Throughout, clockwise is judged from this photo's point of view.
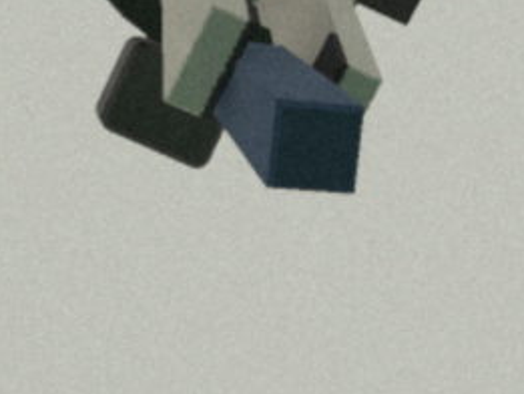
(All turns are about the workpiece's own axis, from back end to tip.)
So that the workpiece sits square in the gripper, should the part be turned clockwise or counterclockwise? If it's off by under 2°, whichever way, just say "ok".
clockwise
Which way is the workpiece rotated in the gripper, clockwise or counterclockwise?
counterclockwise
